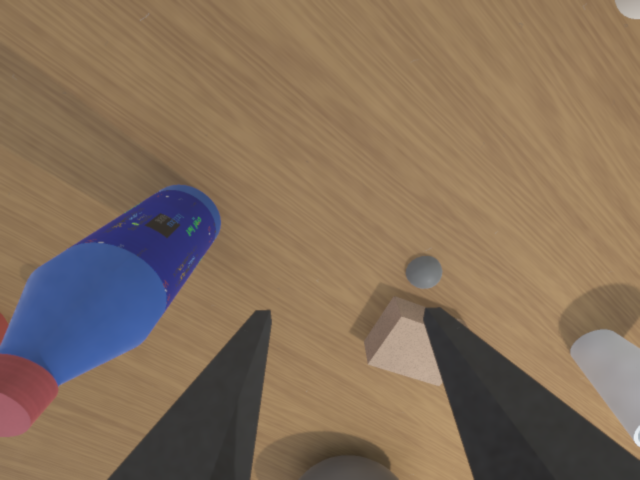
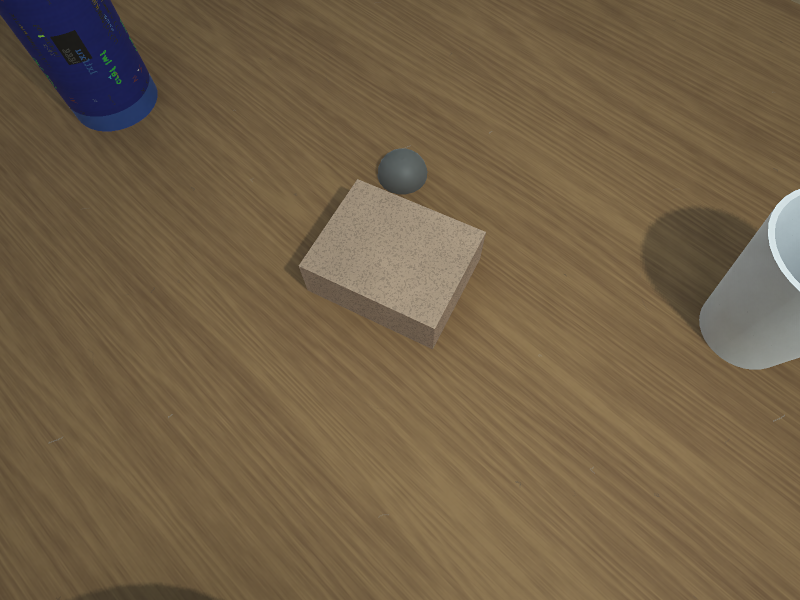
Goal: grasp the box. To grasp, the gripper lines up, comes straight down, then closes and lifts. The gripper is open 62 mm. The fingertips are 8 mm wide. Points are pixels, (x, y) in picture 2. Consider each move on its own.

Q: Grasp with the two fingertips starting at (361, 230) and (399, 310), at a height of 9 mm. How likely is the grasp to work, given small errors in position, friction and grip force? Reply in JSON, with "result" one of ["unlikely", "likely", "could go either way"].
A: {"result": "unlikely"}

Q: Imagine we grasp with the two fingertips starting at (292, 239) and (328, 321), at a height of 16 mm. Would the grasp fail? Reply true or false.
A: true
